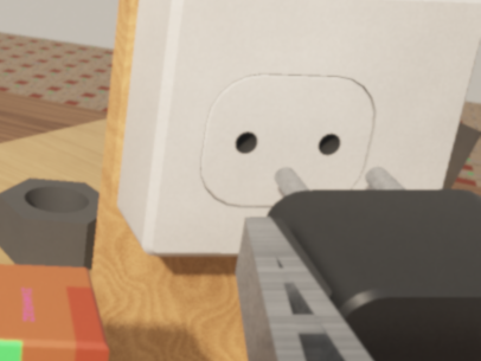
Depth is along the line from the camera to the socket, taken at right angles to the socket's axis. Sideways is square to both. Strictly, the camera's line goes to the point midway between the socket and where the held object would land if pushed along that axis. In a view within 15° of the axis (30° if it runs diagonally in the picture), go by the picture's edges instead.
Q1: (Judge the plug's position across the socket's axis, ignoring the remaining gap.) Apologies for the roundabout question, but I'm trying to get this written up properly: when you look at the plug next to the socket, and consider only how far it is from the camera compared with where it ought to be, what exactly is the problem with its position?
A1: It's too far from the camera

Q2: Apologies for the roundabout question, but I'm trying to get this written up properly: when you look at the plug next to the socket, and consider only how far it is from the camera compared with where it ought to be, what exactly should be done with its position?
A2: Move it closer to the camera

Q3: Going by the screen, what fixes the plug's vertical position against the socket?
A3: Bring it higher

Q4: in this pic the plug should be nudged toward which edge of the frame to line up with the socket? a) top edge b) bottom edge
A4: a

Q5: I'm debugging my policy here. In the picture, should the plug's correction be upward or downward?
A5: Upward

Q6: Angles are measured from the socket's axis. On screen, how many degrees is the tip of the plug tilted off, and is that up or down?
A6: 10°, up

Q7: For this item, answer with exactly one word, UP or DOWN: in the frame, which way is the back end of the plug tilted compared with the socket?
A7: DOWN

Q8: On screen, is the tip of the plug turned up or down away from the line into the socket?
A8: up

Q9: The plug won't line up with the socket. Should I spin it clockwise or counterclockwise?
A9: Spin it 4° clockwise.
